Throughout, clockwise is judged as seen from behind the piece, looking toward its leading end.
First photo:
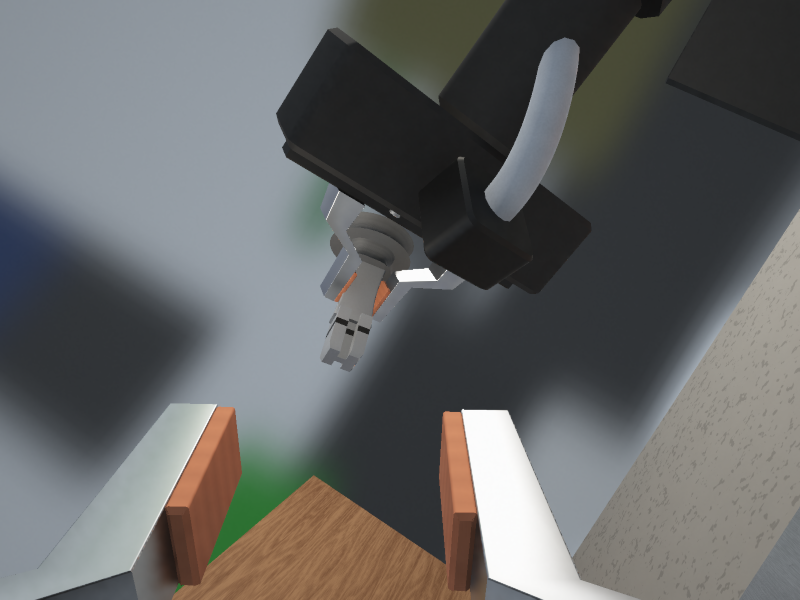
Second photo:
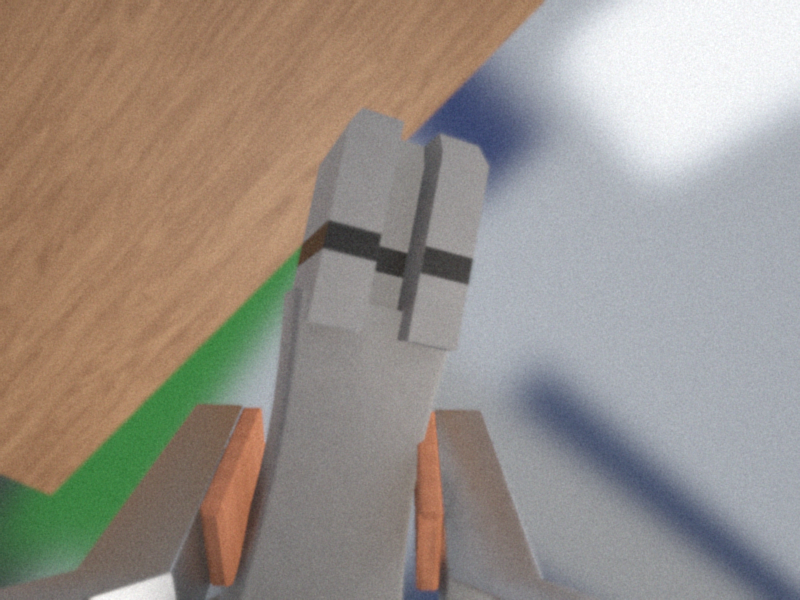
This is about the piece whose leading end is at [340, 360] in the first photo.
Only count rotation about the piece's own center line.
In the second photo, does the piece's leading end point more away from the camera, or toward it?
Away
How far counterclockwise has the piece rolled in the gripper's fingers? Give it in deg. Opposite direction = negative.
-19
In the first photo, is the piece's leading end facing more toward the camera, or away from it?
Toward
